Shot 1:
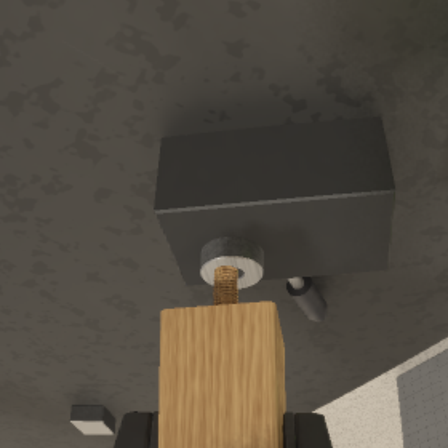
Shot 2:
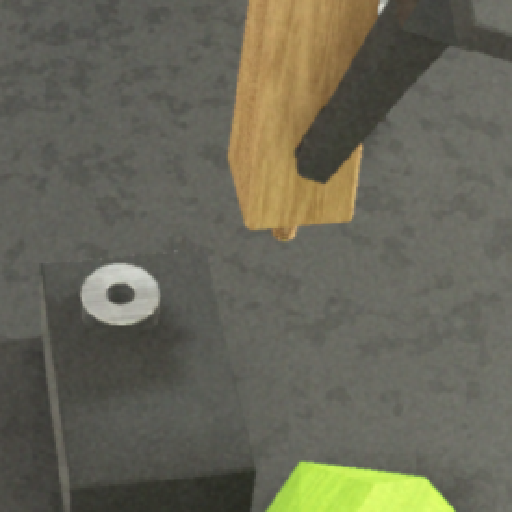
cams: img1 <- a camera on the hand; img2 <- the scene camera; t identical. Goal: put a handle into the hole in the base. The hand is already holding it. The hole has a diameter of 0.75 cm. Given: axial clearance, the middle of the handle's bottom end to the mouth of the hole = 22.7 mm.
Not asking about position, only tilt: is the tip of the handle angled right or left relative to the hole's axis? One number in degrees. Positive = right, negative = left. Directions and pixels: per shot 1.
-1
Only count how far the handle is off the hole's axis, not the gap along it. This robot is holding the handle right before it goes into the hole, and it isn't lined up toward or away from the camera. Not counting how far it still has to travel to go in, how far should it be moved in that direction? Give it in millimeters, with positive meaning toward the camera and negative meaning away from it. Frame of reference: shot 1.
-39 mm
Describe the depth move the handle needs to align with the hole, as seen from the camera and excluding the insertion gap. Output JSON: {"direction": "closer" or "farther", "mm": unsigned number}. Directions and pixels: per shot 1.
{"direction": "farther", "mm": 39}
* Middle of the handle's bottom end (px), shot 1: (225, 271)
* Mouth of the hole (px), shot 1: (231, 274)
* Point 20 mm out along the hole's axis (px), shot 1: (231, 331)
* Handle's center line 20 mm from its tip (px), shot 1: (225, 345)
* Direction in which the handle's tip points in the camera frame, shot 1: [-0.01, -0.81, 0.58]
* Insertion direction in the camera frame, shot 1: [0.00, -0.81, 0.58]
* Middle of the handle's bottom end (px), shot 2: (283, 232)
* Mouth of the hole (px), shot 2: (120, 292)
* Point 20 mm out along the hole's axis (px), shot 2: (121, 239)
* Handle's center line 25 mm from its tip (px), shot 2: (292, 160)
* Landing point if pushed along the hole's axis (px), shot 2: (275, 293)
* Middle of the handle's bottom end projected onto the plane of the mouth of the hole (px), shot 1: (227, 197)
